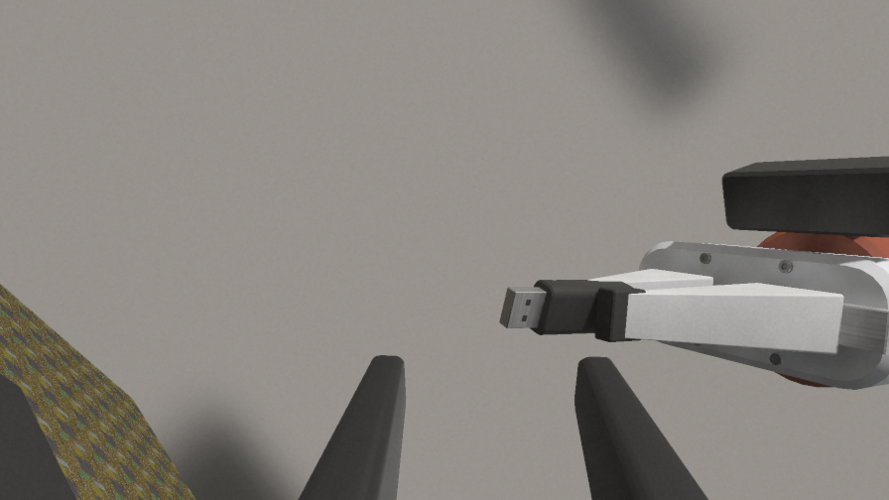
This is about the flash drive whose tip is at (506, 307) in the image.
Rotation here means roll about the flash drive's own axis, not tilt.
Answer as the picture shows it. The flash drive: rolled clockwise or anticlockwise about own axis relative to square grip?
clockwise
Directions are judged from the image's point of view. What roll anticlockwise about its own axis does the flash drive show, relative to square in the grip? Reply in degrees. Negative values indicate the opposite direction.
-14.2
